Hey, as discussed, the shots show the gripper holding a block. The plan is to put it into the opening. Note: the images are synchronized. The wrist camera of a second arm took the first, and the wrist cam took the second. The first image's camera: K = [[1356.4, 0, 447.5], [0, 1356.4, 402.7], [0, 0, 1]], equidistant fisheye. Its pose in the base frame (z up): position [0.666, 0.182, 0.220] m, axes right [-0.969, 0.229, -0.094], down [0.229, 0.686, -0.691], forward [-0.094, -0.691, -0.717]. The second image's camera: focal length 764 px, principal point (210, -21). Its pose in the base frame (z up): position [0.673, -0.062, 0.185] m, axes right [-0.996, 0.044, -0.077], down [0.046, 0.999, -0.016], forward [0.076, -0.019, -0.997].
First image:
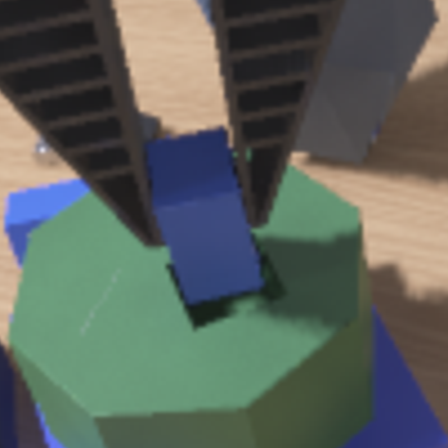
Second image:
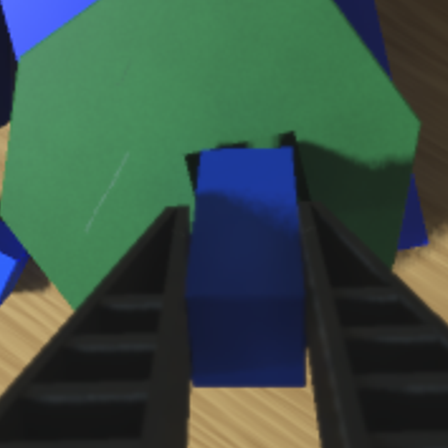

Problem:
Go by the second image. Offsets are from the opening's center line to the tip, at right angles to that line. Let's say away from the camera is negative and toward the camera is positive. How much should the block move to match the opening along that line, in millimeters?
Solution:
-2.6 mm
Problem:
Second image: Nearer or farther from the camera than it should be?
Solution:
nearer
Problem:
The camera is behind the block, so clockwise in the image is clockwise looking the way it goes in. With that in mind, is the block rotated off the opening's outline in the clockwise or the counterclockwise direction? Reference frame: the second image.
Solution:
It's rotated off in the clockwise direction.
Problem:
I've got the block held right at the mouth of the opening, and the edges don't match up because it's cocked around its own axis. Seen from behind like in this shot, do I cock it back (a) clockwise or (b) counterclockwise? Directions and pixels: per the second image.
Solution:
b
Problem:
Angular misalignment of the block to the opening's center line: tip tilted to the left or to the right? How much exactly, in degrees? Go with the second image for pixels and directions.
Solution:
1 degree right
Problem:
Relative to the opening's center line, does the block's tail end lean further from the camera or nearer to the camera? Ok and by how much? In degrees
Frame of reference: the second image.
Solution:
13 degrees further
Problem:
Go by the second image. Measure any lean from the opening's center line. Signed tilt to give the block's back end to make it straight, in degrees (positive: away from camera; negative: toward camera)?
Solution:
-13°
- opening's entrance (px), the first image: (225, 279)
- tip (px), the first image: (219, 263)
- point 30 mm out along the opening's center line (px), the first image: (198, 167)
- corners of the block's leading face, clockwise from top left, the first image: (176, 240), (250, 223), (263, 287), (187, 304)
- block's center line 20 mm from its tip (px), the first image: (203, 210)
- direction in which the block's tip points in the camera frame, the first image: [0.00, 0.40, 0.92]
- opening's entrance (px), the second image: (251, 195)
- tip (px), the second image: (248, 185)
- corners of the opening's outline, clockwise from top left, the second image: (183, 154), (294, 130), (319, 236), (210, 259)
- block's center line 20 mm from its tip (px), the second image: (247, 266)
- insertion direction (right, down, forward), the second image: [0.05, -0.11, 0.99]
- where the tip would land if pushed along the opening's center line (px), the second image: (248, 181)
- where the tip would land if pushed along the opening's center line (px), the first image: (221, 270)
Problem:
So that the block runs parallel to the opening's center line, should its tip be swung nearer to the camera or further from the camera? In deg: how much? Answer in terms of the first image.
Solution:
13 degrees nearer
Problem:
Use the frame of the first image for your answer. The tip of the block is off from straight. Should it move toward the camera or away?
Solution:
toward
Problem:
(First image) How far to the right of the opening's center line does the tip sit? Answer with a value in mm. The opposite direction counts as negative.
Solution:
-0.4
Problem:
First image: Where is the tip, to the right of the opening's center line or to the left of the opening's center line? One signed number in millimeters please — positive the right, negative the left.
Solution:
-0.4
